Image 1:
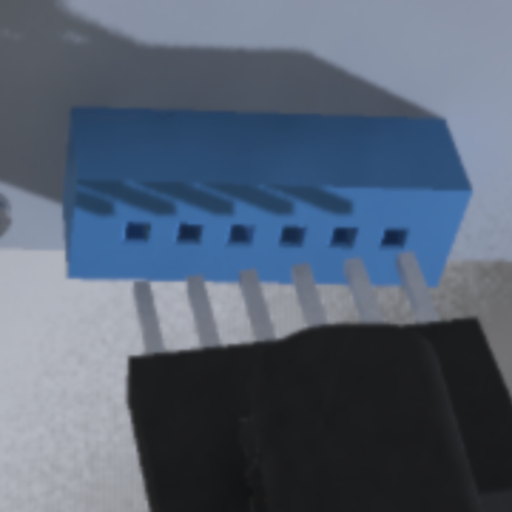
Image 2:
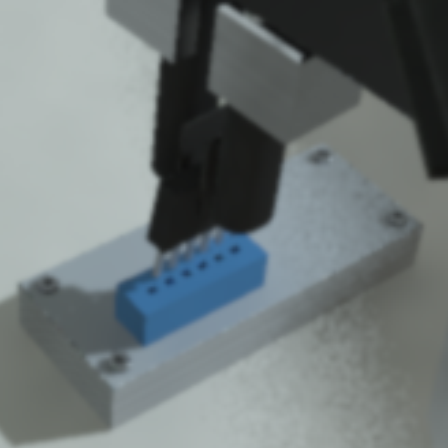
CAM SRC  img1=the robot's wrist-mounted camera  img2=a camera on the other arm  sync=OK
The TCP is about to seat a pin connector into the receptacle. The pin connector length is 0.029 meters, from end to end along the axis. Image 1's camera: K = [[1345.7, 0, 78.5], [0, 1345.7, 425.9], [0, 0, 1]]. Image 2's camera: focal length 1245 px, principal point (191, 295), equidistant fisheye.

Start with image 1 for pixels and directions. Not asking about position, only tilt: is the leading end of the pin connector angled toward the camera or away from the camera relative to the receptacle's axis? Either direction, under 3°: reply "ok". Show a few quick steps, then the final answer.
If it were straight, the pin connector would be seen about 44° from end-on
It's seen about 49° from end-on
Its rear end leans 49 - 44 = 5° away from the camera, so its leading end points toward the camera
Answer: Toward
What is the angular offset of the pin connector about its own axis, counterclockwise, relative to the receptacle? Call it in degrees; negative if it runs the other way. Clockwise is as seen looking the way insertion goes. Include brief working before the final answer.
Across its leading end, its midline runs from (132, 287) to (411, 257)
Matched to the receptacle, that would run from (133, 278) to (408, 266)
So it's rolled about 5° counterclockwise
Answer: 5
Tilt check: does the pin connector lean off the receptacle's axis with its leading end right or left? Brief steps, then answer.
Leading end at (273, 272)
10 mm back along its center line: (298, 352)
If it were straight, that would be at (289, 347)
The difference has a component of 7.1 px right
At about 11.27 px/mm, that's 7.1 / 11.27 = 0.6 mm
Its rear end leans asin(0.6 / 10) = 3° that way, so its leading end points left
Answer: Left
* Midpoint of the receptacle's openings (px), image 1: (265, 236)
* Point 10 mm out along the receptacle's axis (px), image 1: (281, 307)
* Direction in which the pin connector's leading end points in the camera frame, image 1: [-0.14, -0.79, 0.60]
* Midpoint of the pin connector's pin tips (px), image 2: (195, 254)
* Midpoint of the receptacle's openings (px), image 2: (193, 268)
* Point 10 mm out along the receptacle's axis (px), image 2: (196, 239)
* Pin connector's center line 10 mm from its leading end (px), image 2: (203, 224)
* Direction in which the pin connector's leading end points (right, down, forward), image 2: [-0.18, 0.68, 0.71]
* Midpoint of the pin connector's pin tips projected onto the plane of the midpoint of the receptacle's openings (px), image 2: (193, 269)
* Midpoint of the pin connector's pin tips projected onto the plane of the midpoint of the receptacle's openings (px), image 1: (265, 236)
